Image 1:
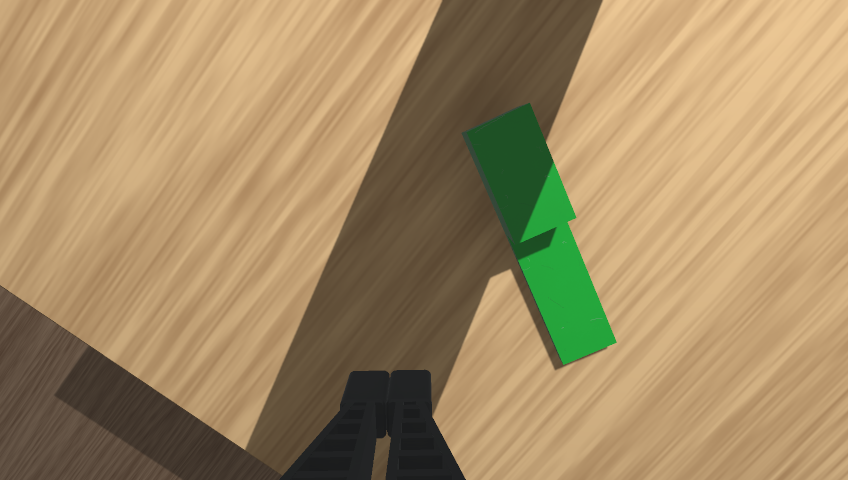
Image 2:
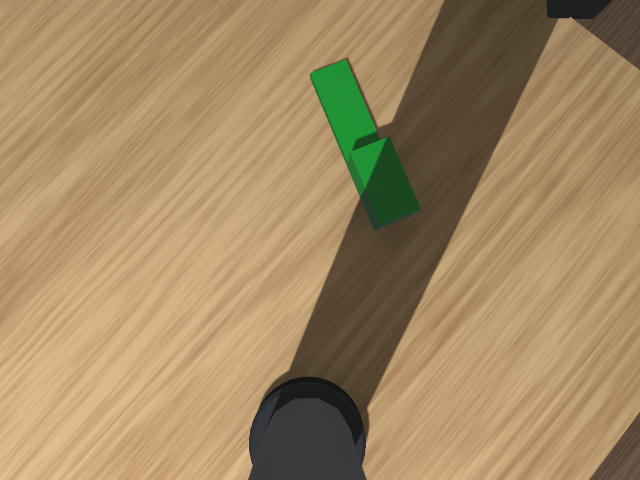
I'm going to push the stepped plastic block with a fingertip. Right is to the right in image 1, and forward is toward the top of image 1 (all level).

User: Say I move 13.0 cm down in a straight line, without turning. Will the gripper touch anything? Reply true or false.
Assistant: false
